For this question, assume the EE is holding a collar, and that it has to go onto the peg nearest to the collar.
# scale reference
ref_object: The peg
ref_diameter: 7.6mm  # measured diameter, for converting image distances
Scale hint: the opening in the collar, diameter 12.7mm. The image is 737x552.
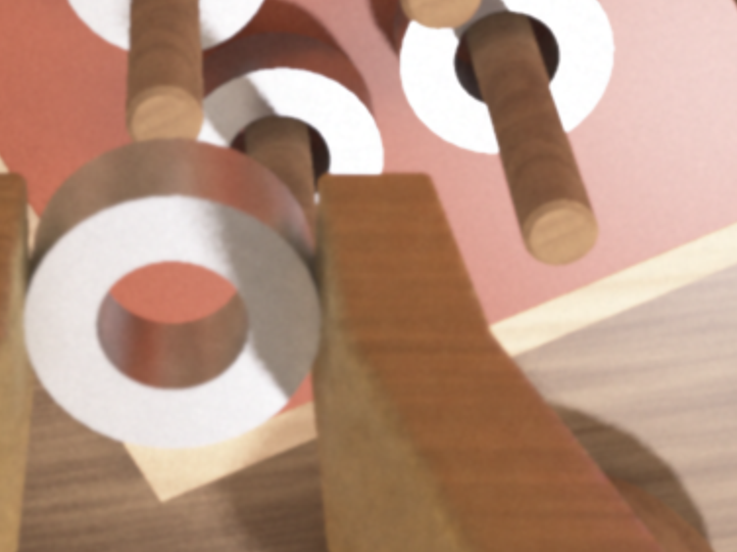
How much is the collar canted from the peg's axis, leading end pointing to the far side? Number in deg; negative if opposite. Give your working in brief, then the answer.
If it were straight, the collar would be seen about 31° from end-on
It's seen about 31° from end-on
Its tail end leans 31 - 31 = 0°
So: 0
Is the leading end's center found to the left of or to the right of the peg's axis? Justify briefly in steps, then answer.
Leading end at (172, 260), peg at (164, 124)
Gap along the axis ≈ 26.3 mm
Pushed straight on, it lands at (172, 120)
Its miss has a component of 8.0 px right
Scale that way ≈ 10.32 px/mm
Offset = 8.0 / 10.32 = 0.8 mm
So: Right
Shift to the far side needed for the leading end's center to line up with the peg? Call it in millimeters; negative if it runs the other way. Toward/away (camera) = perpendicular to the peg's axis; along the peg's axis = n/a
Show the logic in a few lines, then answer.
Leading end at (172, 260), peg at (164, 124)
Gap along the axis ≈ 26.3 mm
Pushed straight on, it lands at (172, 120)
Its miss has a component of 3.3 px to the near side
Scale that way ≈ 9.15 px/mm
Offset = 3.3 / 9.15 = 0.4 mm
So: 0.4
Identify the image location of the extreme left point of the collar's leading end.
(31, 260)
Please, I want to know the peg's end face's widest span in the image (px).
64
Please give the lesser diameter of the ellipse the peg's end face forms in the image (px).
56
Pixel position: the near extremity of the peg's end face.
(164, 95)
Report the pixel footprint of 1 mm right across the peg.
10.3
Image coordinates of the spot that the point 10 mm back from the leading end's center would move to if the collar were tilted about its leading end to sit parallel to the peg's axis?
(172, 323)
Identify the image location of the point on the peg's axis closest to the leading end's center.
(163, 264)
